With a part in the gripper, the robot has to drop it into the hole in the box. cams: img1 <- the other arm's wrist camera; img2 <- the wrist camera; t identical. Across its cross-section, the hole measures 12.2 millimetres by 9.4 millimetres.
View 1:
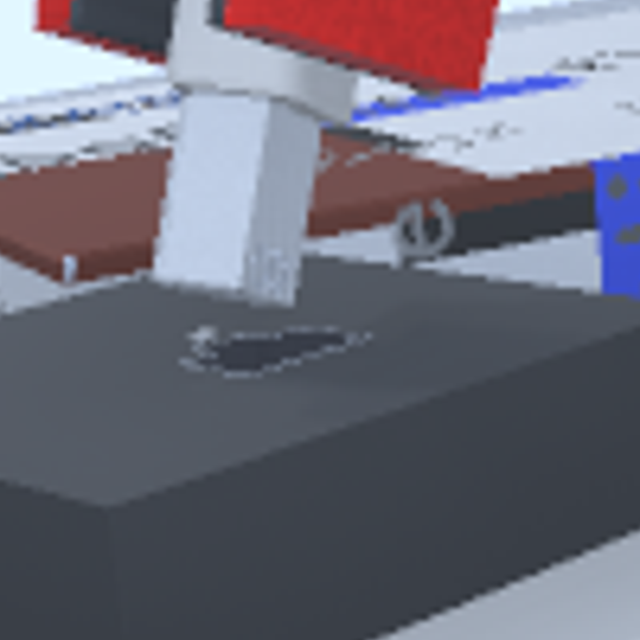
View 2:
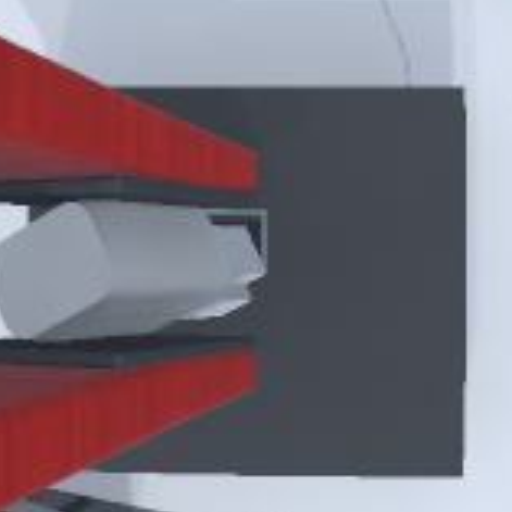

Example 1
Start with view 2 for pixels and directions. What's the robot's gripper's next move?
Tilt the part's rear end 22° right and 2° toward the top of the picture, pivoting on its leading end. Twist it 26° clockwise, as seen from its rear end. Shift the part 0.7 mm left and 4.2 mm toward the top of the picture. Then slide it straight in.
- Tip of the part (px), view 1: (227, 294)
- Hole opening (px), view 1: (275, 350)
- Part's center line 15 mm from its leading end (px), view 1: (258, 105)
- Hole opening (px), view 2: (217, 239)
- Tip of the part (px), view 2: (220, 269)
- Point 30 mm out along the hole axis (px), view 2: (202, 223)
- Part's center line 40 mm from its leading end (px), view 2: (59, 271)
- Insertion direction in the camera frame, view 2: [0.12, 0.04, 0.99]
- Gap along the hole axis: 4.2 mm
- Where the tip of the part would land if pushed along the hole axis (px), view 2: (222, 271)
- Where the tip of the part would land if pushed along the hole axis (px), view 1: (232, 346)
